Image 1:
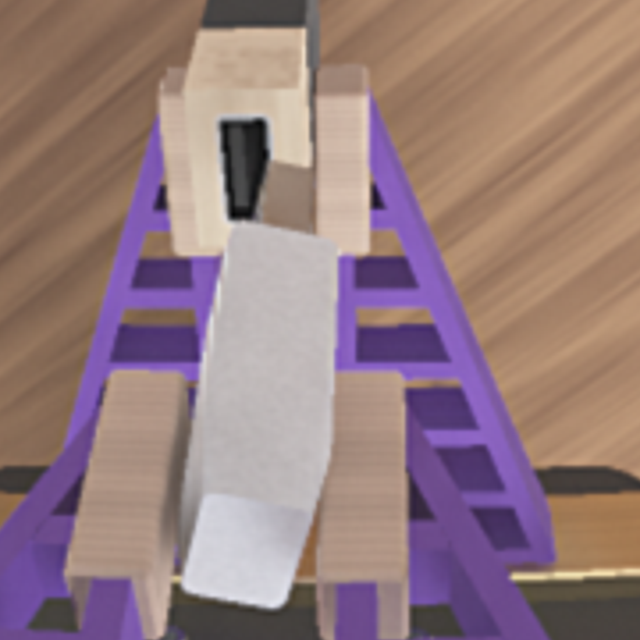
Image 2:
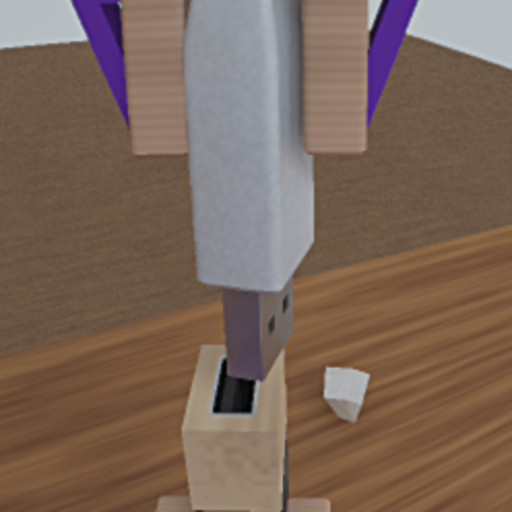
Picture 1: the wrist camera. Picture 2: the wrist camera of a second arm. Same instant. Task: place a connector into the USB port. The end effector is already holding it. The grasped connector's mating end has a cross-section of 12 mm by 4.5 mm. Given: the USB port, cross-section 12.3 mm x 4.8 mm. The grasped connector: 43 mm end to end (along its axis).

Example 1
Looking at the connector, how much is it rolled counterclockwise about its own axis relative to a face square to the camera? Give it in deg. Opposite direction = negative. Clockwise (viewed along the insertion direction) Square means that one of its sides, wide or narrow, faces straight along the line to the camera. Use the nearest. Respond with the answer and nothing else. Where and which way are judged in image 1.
-7
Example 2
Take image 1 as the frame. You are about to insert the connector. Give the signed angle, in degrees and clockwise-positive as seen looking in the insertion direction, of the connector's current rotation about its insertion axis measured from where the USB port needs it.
+15°
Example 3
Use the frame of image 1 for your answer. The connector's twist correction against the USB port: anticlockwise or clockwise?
The twist correction is anticlockwise.
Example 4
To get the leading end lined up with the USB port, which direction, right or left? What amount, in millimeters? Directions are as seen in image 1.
3.7 mm left
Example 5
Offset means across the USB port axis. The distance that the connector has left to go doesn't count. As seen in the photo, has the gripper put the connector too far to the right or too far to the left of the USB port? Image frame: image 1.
It has put it too far to the right.
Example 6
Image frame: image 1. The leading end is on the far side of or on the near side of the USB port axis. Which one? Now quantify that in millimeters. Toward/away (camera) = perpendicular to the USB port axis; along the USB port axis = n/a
0.7 mm to the far side
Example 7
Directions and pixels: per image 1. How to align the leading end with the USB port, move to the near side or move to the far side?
near side
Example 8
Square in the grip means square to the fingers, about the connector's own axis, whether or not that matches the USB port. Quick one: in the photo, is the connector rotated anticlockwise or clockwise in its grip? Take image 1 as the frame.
It's rotated clockwise in its grip.
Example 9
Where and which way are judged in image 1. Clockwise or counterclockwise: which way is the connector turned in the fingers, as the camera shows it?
clockwise
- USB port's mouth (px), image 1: (246, 171)
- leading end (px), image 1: (279, 213)
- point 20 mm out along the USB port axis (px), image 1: (228, 293)
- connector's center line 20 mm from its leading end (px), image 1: (265, 345)
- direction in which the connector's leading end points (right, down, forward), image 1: [0.00, -0.45, 0.89]
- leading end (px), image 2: (262, 352)
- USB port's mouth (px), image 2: (236, 384)
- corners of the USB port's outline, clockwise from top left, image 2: (222, 357), (258, 357), (251, 414), (211, 413)
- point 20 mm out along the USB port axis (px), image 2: (226, 238)
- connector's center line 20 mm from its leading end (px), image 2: (255, 196)
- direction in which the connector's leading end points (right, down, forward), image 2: [0.00, 0.88, 0.48]
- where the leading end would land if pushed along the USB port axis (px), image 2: (264, 390)
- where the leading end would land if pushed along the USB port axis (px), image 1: (282, 181)
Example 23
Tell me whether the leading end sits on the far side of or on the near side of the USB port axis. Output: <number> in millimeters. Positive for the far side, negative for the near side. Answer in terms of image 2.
-1.7
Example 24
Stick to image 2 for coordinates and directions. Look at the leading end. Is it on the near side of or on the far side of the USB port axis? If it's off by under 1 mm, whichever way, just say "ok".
near side
